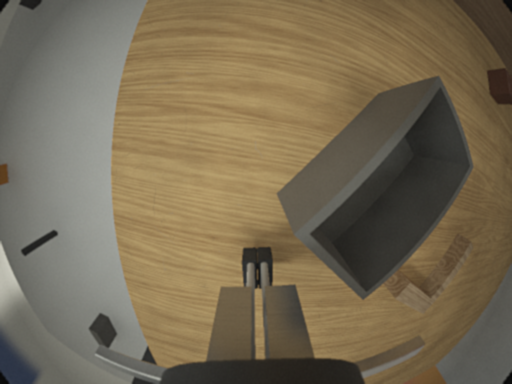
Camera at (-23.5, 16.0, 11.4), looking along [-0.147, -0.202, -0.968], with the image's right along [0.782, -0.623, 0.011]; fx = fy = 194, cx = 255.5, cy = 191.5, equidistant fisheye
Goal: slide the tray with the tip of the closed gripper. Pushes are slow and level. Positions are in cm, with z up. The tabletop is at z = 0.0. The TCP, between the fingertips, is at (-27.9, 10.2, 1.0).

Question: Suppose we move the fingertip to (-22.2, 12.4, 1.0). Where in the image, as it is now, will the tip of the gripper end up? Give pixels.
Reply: (311, 180)

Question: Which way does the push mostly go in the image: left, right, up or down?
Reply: up

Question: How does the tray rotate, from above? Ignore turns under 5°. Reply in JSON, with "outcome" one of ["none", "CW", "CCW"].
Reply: {"outcome": "CW"}
